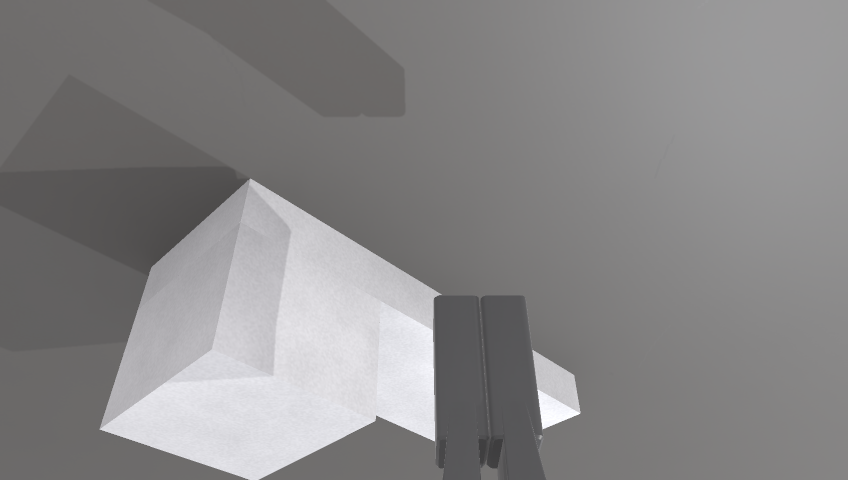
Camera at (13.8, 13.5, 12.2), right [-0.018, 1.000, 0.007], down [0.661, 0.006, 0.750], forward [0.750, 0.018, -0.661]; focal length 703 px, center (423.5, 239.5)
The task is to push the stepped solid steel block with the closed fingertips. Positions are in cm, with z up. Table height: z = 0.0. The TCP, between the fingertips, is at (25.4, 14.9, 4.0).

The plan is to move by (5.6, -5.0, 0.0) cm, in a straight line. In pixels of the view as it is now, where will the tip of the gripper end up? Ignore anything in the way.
(270, 437)

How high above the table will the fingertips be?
4.0 cm

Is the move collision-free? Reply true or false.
false

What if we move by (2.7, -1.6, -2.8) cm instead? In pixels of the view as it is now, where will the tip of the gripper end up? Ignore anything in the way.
(401, 285)

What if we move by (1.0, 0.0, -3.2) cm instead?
(467, 230)

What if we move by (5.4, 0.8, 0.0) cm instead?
(494, 435)

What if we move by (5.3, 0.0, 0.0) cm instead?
(462, 432)
